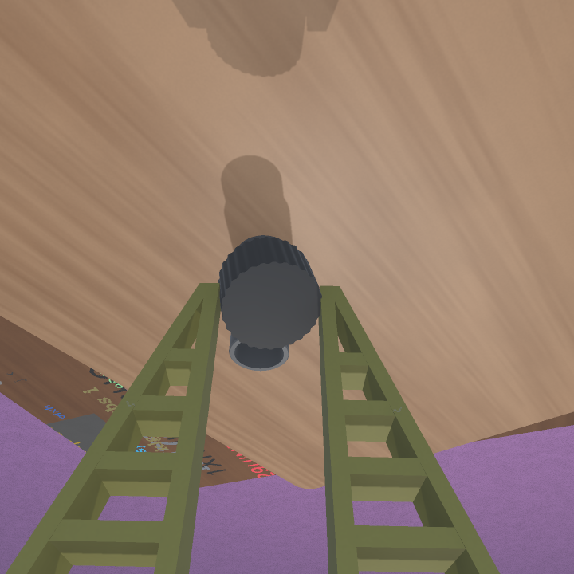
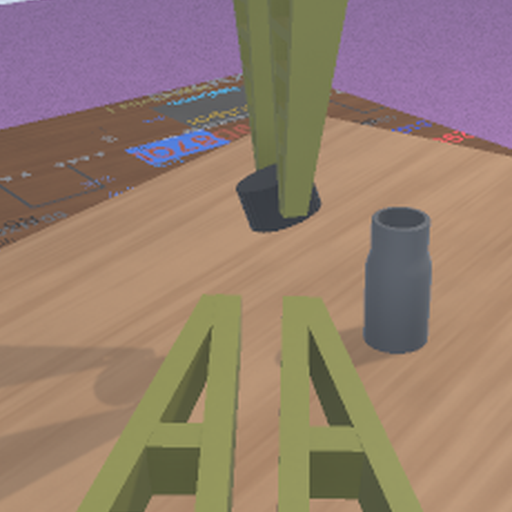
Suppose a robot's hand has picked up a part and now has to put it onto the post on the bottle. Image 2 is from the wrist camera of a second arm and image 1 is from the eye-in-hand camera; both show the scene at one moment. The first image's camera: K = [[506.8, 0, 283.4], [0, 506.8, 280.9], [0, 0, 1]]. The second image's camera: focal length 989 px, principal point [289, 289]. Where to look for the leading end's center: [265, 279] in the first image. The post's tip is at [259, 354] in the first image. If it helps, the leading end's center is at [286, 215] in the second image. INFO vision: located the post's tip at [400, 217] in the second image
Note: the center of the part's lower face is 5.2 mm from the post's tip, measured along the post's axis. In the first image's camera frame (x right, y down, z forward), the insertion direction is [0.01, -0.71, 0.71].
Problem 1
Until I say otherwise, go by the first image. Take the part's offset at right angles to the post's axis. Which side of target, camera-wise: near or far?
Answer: Near.
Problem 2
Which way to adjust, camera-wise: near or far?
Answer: Far.
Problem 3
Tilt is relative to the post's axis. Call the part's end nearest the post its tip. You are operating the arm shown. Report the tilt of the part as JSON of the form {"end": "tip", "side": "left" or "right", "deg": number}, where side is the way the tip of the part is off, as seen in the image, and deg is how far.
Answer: {"end": "tip", "side": "left", "deg": 8}
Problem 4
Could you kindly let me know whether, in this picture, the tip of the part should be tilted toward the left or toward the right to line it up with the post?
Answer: The tip should be tilted toward the right.
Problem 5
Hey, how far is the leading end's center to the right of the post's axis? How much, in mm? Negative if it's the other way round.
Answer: +1
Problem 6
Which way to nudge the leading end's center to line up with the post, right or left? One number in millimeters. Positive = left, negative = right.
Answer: +1
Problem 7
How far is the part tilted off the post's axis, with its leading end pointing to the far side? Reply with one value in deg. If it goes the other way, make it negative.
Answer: +17
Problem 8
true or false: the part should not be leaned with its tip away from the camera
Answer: true
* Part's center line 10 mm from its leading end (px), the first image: [269, 297]
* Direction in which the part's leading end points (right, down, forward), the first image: [-0.15, -0.47, 0.87]
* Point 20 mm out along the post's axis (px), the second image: [403, 164]
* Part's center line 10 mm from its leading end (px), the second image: [276, 189]
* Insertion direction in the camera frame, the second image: [0.01, 0.88, 0.48]
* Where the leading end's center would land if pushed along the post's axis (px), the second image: [286, 229]
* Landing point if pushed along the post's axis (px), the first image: [265, 266]
